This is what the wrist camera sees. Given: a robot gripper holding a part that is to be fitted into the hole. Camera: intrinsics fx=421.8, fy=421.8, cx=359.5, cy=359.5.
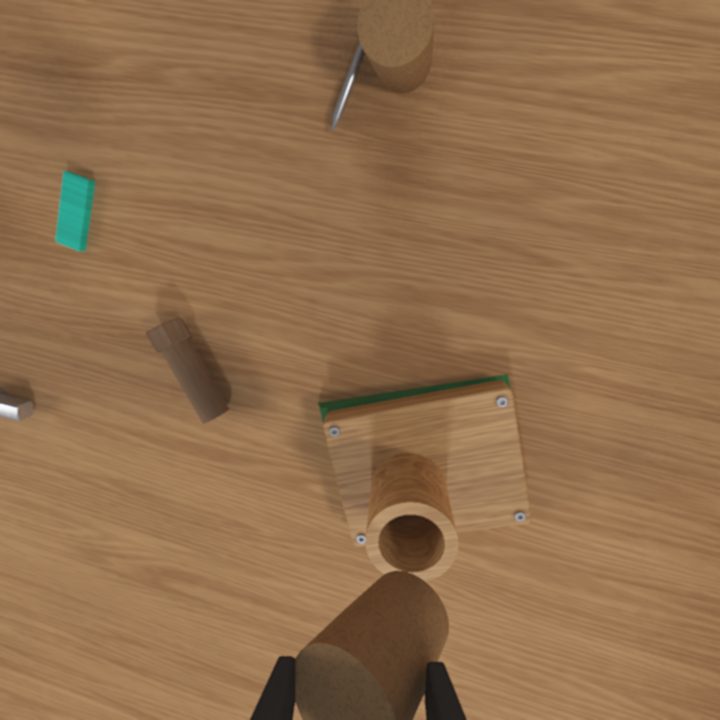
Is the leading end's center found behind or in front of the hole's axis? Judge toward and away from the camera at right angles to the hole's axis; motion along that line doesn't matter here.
In front

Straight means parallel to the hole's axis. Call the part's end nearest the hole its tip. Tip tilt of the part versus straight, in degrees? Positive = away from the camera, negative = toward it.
+9.2°

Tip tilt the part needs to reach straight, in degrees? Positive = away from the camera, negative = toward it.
-9.2°

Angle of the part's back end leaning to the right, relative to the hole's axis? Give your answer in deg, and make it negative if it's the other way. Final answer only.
-26.1

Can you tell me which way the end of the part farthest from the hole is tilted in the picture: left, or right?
Left

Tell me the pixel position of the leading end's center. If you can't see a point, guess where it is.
[409, 612]

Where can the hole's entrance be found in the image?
[411, 543]

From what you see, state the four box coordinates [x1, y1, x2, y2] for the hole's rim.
[378, 514, 445, 572]

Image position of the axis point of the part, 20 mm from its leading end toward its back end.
[372, 663]

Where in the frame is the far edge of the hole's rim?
[412, 572]

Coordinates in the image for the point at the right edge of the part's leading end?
[449, 625]

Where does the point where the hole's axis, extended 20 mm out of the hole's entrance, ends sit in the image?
[413, 582]

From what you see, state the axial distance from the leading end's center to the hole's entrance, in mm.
46.2

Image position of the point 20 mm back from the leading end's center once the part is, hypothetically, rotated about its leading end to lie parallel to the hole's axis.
[411, 684]

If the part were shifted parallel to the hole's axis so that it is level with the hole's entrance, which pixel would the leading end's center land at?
[405, 512]
